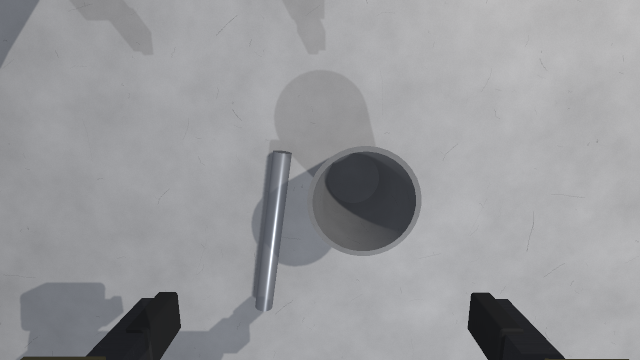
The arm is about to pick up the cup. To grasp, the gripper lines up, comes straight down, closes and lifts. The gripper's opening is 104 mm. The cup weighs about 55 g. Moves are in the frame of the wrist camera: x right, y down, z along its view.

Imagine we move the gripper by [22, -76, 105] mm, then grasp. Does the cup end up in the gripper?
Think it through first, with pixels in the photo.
Open fingertips: [277, 137] and [430, 137]
Their height above the table: 61 mm
Way in: clear.
The fingers overlap it by 20 mm from their tips.
They only catch its edge, so the first finger pushes it aside.
Answer: No

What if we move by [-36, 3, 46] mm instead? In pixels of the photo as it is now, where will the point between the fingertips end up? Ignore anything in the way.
[249, 279]

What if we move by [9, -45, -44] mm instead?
[363, 190]
